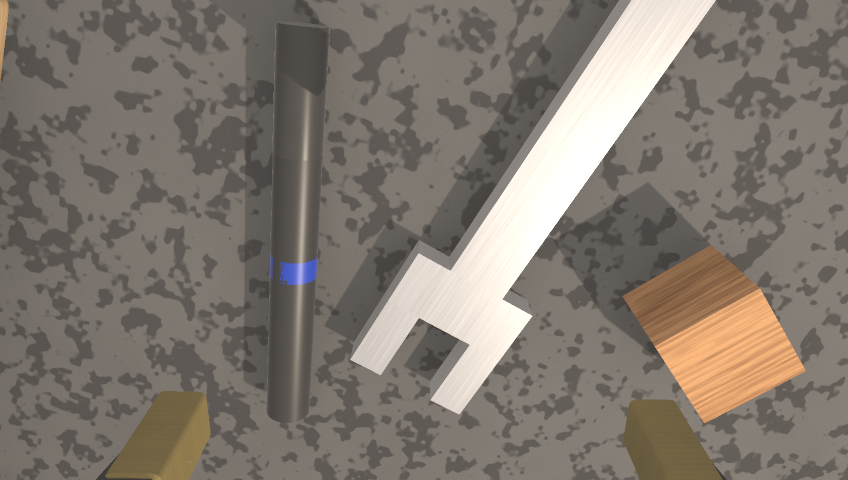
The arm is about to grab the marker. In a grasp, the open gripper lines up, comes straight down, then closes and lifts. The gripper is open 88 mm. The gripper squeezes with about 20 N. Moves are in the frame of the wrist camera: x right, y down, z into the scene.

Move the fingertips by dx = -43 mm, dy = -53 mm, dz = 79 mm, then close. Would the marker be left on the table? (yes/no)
no

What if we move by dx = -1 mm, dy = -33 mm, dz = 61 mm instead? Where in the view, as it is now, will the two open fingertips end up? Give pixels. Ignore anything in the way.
(274, 253) and (560, 258)

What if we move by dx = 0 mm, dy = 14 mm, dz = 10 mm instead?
(224, 463) and (611, 469)

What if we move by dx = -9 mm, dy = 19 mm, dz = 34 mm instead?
(218, 449) and (551, 454)

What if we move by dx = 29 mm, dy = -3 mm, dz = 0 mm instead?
(346, 400) and (762, 407)

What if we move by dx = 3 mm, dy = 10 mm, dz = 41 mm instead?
(271, 411) and (590, 416)

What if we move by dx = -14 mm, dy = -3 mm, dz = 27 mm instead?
(191, 374) and (537, 380)
